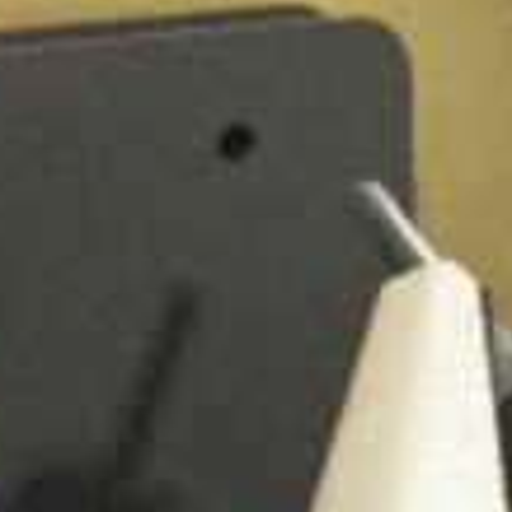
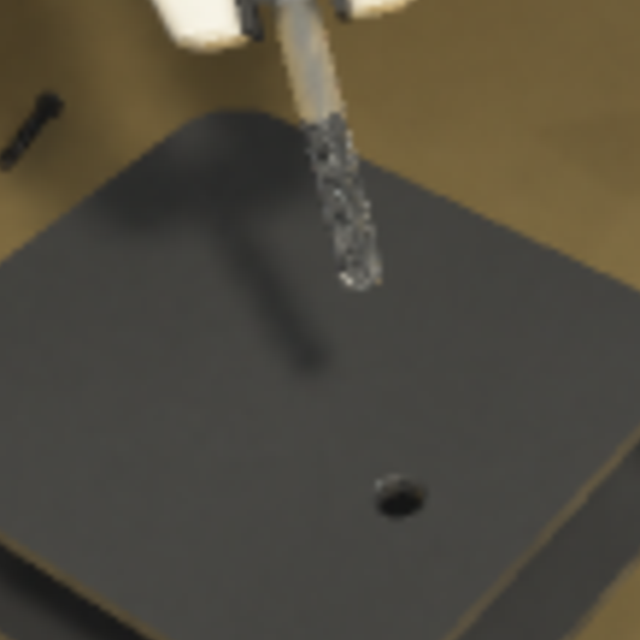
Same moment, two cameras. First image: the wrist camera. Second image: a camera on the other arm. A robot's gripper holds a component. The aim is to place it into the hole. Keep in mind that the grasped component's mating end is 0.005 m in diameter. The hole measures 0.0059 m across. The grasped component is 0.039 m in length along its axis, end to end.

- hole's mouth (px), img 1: x=237, y=145
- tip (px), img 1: x=363, y=196
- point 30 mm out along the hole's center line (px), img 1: x=321, y=185
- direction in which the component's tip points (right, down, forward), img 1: [-0.37, -0.58, 0.73]
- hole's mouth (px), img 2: x=398, y=495
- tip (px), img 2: x=362, y=278
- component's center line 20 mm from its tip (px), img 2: x=322, y=115
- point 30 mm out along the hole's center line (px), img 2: x=380, y=319
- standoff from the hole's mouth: 38.1 mm
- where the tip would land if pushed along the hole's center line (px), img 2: x=387, y=506
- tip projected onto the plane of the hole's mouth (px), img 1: x=250, y=143

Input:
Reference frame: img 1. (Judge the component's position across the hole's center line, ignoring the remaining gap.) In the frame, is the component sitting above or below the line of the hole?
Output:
Above

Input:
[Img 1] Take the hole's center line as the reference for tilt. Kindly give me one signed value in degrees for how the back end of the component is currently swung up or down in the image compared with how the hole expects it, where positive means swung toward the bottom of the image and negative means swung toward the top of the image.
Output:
+17°

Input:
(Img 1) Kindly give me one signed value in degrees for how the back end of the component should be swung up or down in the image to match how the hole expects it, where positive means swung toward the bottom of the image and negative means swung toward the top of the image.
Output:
-17°
